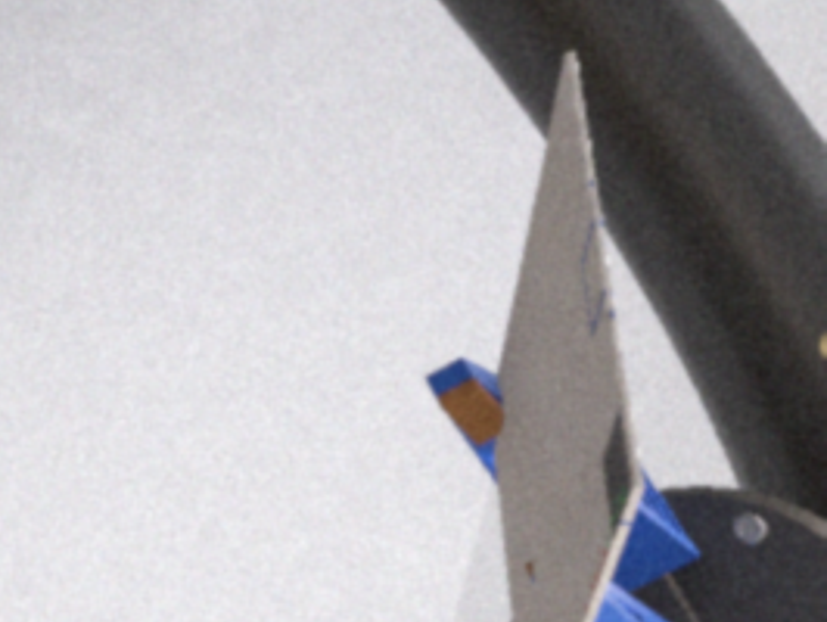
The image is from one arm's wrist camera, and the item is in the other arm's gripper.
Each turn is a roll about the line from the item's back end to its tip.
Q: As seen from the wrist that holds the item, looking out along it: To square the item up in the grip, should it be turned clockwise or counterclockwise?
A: clockwise
